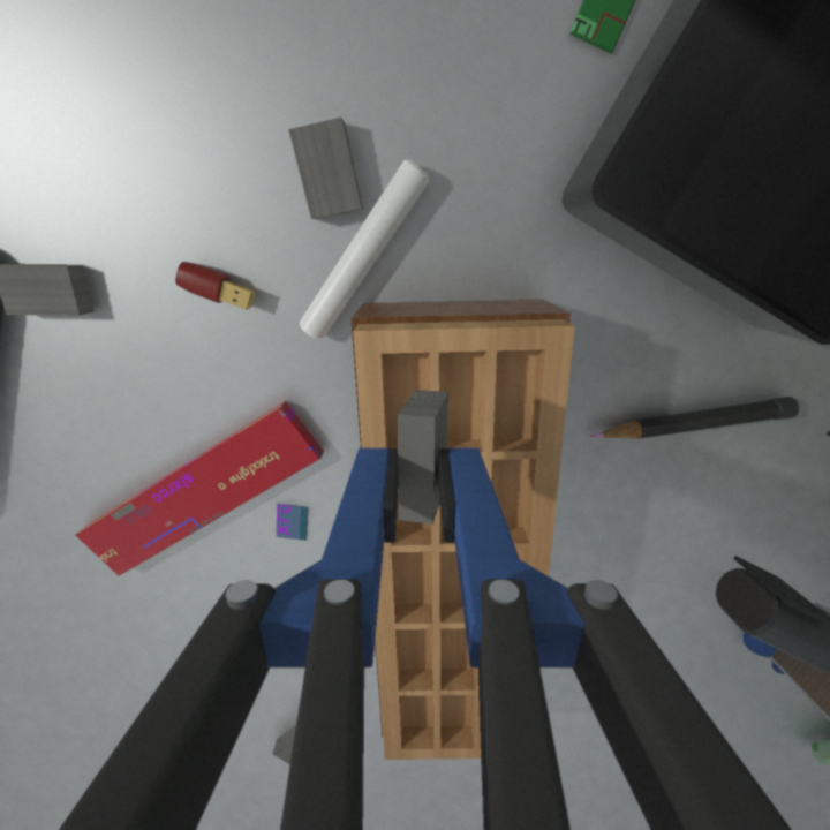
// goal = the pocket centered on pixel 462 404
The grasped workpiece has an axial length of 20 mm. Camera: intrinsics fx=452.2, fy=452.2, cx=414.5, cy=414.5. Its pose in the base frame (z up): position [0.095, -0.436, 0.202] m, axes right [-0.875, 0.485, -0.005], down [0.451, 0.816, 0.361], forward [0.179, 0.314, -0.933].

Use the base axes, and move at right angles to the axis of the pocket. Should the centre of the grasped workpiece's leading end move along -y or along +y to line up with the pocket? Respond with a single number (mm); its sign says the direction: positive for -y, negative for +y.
-4

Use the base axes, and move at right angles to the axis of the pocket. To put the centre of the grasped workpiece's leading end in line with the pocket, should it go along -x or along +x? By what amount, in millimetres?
11 mm -x

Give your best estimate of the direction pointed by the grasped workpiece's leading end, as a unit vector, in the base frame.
[-0.20, 0.10, -0.97]

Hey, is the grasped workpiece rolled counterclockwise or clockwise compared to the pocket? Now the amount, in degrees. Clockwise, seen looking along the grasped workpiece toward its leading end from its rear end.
1 deg clockwise

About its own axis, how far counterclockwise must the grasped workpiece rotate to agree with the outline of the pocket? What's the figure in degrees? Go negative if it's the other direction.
1

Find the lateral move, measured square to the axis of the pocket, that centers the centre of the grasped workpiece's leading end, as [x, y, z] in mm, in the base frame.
[-10.9, 4.3, 0.0]

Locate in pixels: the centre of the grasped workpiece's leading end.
[431, 439]

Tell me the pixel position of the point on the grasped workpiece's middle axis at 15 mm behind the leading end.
[420, 462]

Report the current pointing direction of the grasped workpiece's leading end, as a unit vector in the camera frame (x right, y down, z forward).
[0.23, -0.36, 0.91]

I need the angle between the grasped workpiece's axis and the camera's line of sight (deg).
27

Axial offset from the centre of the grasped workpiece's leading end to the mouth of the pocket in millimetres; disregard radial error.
27 mm

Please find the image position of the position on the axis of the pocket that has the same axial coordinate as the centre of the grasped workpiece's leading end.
[470, 435]

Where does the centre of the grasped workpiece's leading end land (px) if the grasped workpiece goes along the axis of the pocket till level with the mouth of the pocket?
[429, 408]

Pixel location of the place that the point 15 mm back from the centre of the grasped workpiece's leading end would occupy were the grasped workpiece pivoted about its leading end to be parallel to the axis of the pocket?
[432, 463]
